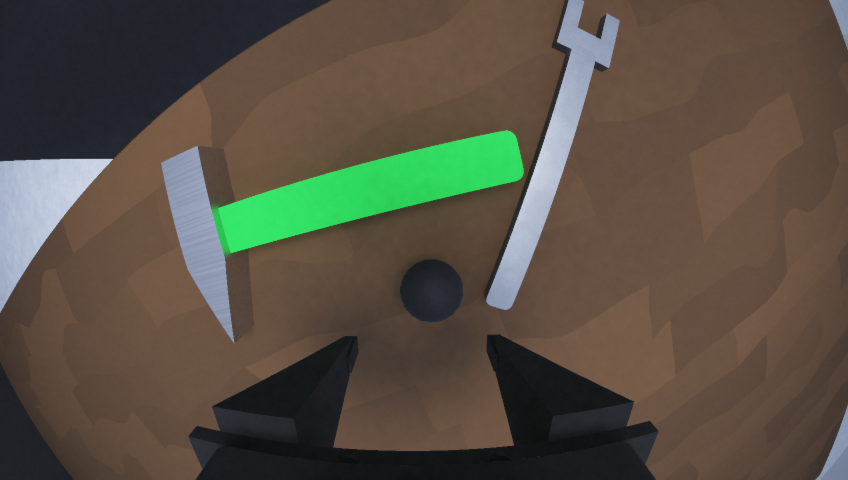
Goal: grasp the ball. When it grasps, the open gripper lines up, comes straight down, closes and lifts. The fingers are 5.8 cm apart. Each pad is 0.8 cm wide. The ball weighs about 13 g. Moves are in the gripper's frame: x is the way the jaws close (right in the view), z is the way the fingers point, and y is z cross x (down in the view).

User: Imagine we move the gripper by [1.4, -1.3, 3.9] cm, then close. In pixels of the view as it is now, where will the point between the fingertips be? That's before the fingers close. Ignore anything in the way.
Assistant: [447, 289]

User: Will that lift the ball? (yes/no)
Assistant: yes
